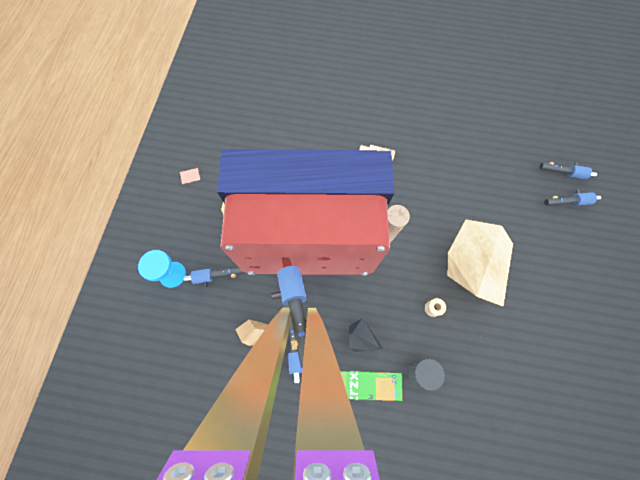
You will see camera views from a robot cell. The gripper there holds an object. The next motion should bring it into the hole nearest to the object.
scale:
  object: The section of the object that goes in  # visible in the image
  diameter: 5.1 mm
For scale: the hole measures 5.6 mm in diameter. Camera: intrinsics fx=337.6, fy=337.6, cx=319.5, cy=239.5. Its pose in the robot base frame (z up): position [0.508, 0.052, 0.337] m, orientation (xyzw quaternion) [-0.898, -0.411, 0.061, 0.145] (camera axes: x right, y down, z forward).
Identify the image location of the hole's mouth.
(286, 258)
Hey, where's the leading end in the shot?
(286, 259)
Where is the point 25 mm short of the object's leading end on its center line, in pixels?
(294, 298)
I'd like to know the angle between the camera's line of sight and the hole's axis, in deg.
75
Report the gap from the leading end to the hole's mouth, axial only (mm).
1
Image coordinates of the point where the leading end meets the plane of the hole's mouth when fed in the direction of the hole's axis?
(286, 257)
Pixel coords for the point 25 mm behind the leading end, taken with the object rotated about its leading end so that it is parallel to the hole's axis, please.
(284, 303)
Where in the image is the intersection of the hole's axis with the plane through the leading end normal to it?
(286, 260)
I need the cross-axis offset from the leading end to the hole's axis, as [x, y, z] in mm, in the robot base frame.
[0.0, 0.0, -1.5]
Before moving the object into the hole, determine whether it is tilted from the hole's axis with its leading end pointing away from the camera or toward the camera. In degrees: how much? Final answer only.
16° away
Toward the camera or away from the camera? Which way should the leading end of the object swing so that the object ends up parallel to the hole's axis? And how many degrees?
16° toward
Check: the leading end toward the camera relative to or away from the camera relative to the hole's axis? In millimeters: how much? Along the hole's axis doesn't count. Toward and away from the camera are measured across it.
Can't tell exactly from this view: probably between 6 mm toward and 5 mm away. A closer look or another angle would help.
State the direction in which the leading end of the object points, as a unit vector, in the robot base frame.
[-0.86, 0.44, -0.25]
